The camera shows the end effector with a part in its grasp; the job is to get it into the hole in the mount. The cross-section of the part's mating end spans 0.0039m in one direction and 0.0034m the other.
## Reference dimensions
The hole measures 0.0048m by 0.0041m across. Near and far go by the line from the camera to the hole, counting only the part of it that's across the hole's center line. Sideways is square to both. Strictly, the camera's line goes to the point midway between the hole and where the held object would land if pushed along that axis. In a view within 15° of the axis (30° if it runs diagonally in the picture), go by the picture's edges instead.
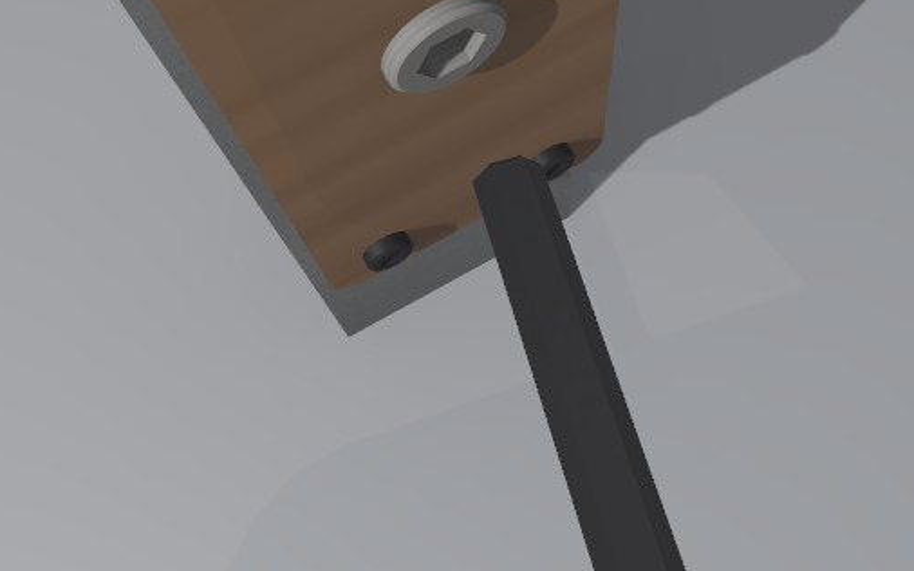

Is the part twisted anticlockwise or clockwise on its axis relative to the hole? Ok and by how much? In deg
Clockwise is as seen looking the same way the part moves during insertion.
0 degrees
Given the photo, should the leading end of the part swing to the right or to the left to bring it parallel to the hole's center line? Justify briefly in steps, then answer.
Leading end at [505, 169]
10 mm back along its center line: [565, 348]
If it were straight, that would be at [611, 330]
The difference has a component of 48.2 px to the left
At about 19.95 px/mm, that's 48.2 / 19.95 = 2.4 mm
Its back end leans asin(2.4 / 10) = 14° that way, so its leading end points to the right
So: Left
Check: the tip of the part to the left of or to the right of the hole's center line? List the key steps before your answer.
Leading end at [505, 169], hole at [451, 54]
Gap along the axis ≈ 7.8 mm
Pushed straight in, it lands at [435, 63]
Its miss has a component of 18.3 px to the left
Scale that way ≈ 17.01 px/mm
Offset = 18.3 / 17.01 = 1.1 mm
So: Left
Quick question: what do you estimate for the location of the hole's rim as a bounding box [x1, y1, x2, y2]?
[418, 28, 484, 78]
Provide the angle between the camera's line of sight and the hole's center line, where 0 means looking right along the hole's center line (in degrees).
64
